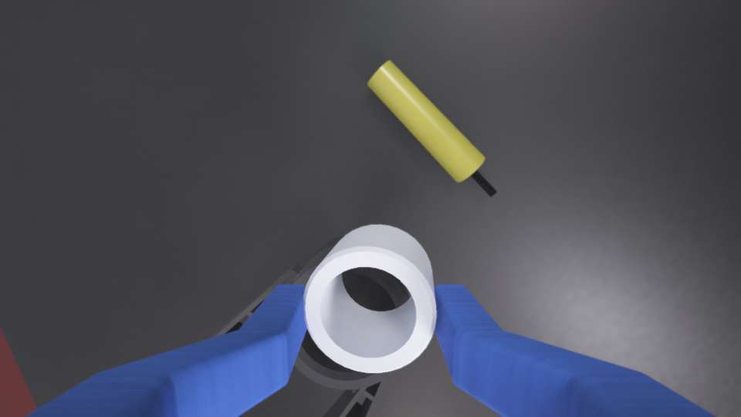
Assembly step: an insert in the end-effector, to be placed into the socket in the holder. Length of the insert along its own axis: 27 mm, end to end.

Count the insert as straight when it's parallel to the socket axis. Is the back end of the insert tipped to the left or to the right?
left
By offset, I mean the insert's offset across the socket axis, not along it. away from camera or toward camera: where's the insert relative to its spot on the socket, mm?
toward camera, 19.8 mm
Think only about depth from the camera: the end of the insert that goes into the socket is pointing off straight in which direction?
Toward the camera
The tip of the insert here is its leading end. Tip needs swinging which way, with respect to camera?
Away from the camera.
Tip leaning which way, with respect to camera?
Toward the camera.
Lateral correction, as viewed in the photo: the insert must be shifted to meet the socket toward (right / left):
Left
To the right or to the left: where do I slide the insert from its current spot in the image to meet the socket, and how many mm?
To the left, 9.3 mm
